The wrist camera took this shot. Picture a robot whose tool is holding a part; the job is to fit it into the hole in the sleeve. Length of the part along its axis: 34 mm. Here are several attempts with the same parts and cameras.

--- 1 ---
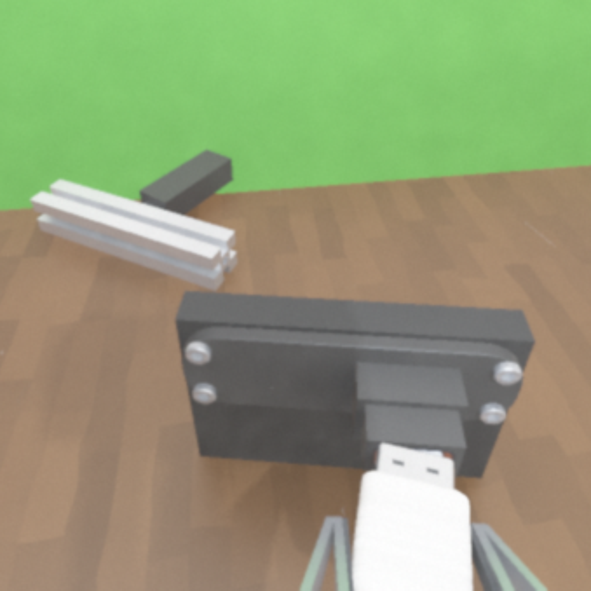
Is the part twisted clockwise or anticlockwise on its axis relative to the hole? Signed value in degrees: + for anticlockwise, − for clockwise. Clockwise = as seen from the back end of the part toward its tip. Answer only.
0
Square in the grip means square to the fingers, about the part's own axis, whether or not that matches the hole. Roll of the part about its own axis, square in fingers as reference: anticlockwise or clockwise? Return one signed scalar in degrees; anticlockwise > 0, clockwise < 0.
0
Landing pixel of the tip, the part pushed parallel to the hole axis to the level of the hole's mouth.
(413,453)
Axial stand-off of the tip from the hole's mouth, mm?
1.6 mm

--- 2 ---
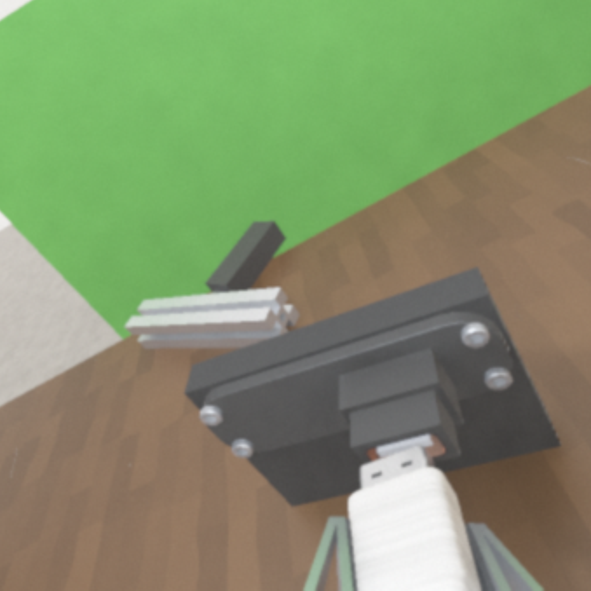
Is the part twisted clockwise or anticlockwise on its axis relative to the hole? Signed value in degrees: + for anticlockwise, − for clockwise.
1
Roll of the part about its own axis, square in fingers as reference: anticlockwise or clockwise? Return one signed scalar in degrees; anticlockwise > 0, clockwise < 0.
30
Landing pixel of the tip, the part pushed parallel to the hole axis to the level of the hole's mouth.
(395,452)
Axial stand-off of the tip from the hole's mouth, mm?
3.3 mm

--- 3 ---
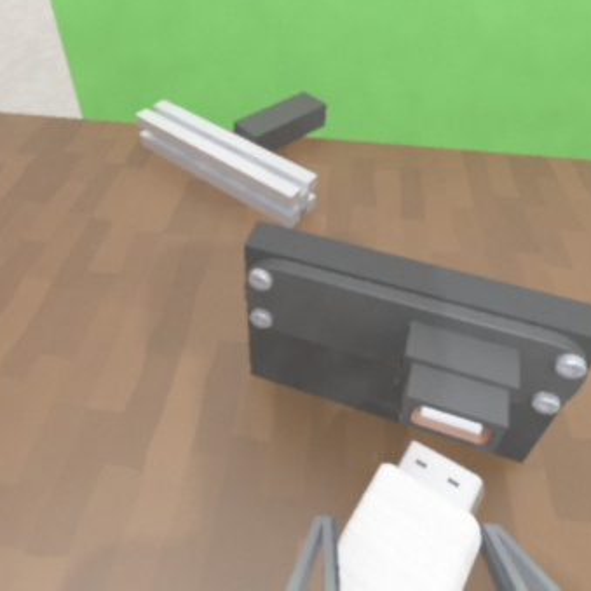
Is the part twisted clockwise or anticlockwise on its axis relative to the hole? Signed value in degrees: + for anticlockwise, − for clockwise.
18
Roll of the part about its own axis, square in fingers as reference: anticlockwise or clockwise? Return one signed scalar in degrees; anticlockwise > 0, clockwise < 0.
19
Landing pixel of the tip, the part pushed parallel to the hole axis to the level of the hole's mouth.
(450,425)
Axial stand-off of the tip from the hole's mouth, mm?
9.3 mm

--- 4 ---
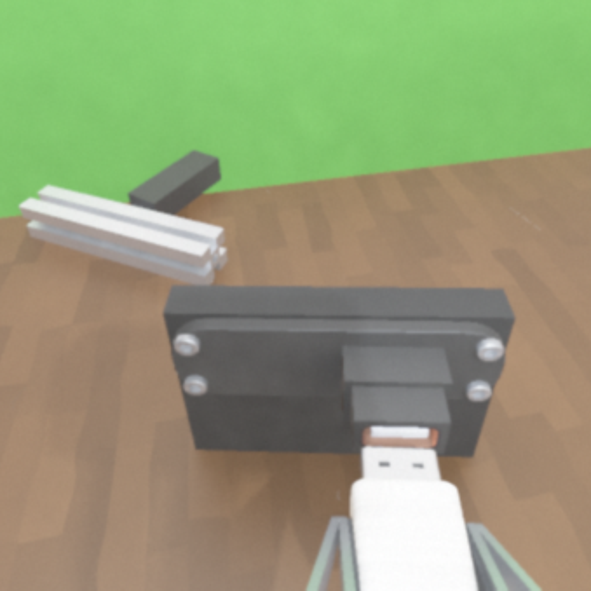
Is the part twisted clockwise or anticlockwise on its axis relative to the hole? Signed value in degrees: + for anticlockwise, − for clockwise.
-2
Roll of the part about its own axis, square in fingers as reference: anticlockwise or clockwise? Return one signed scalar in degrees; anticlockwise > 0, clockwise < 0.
0
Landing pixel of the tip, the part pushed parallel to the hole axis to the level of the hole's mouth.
(393,433)
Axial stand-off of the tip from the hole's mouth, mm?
5.5 mm

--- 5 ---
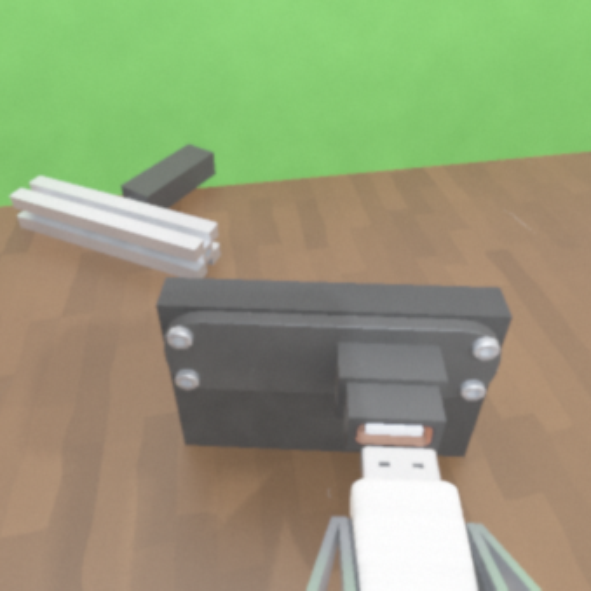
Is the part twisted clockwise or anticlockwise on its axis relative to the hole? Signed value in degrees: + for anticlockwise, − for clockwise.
0
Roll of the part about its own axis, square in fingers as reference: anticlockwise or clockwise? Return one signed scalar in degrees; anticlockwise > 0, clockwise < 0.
0
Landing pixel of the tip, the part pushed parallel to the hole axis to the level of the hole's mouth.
(394,435)
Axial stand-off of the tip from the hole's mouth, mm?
5.0 mm
